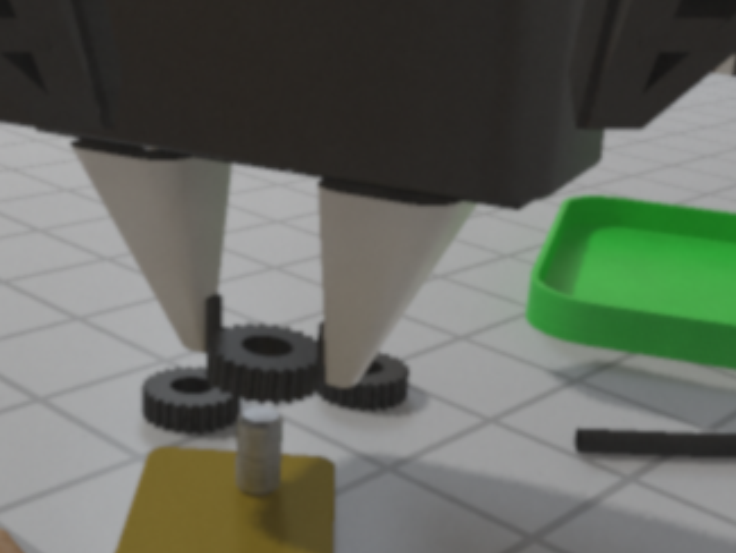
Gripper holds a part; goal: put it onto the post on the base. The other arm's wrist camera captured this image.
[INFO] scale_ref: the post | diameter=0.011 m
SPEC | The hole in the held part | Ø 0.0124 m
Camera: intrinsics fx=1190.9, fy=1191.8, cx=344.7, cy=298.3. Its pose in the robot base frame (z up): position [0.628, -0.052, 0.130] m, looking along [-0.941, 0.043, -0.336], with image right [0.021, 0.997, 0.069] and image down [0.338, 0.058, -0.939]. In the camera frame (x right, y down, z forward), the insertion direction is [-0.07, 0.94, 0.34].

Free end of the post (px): (261, 414)
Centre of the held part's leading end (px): (263, 378)
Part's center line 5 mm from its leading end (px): (265, 359)
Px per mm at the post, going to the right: 4.2
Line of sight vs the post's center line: 65 degrees
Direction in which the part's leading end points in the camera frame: [-0.13, 0.93, 0.36]
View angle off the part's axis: 65 degrees
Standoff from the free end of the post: 9.2 mm
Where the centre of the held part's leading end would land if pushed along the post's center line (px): (261, 414)
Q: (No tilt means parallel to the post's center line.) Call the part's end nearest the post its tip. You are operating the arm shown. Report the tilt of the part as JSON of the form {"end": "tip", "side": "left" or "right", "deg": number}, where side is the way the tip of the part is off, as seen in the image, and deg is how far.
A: {"end": "tip", "side": "left", "deg": 3}
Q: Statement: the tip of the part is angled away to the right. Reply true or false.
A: false
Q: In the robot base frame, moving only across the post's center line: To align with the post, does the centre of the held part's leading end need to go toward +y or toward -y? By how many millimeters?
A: 0.2 mm -y
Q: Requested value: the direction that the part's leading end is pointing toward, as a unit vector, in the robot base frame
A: [-0.03, -0.06, -1.00]
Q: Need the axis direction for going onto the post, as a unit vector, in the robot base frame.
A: [0.00, 0.00, -1.00]
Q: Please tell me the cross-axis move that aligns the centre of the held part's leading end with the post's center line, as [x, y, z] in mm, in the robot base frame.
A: [0.1, -0.2, 0.0]
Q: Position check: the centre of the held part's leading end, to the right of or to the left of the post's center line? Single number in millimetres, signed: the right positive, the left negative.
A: 0.2
